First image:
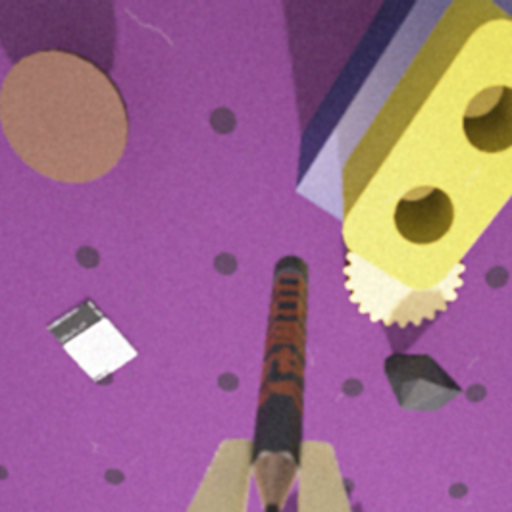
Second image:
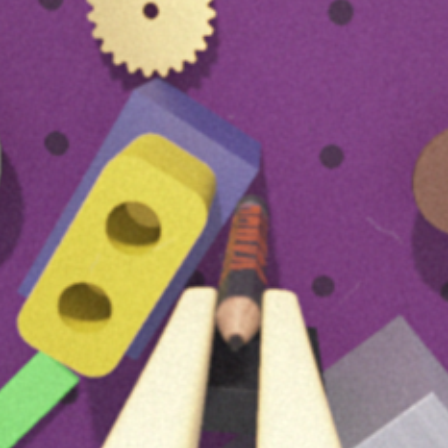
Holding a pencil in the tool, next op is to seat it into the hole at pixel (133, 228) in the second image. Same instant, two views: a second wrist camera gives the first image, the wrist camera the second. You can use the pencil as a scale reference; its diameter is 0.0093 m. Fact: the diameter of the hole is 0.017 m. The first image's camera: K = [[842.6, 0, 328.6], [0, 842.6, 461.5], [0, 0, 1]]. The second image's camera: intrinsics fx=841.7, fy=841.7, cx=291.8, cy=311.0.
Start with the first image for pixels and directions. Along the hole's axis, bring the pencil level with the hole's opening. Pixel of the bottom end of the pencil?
(293, 246)

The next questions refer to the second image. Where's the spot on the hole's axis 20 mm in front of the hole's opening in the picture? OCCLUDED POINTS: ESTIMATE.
(121, 245)

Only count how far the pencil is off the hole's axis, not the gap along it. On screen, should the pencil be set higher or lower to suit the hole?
lower

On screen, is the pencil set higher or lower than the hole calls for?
higher

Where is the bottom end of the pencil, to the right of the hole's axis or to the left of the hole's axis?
right

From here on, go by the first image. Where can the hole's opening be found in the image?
(424, 215)

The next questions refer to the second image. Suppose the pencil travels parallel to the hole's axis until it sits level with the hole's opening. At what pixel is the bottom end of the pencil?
(253, 198)

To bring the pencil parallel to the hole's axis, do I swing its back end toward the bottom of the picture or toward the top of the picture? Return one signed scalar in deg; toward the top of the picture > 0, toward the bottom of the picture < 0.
0

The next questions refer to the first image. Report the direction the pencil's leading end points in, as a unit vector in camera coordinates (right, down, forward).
[0.00, -0.59, 0.81]

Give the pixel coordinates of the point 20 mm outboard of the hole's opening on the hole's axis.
(431, 243)

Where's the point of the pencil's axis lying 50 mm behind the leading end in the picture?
(284, 364)

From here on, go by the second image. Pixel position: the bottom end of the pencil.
(251, 210)

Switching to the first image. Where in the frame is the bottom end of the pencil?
(291, 270)
